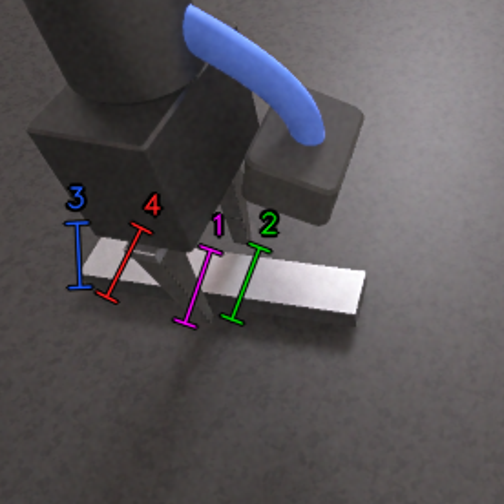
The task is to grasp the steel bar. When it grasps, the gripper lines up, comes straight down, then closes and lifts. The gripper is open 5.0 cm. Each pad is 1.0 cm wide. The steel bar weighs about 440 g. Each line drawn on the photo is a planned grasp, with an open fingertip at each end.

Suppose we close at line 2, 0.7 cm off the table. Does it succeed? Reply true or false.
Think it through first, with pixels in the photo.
Open fingertips: (231, 319) and (259, 247)
Way in: clear.
The fingers overlap it by 0.6 cm from their tips.
Width at the pads: 2.7 cm
Once gripped, the pads press on it head-on.
Weight: about 440 g
Center of mass: (225, 279), 1.2 cm horizontally from the middle of where it's gripped
The pads can hold that.
Answer: true
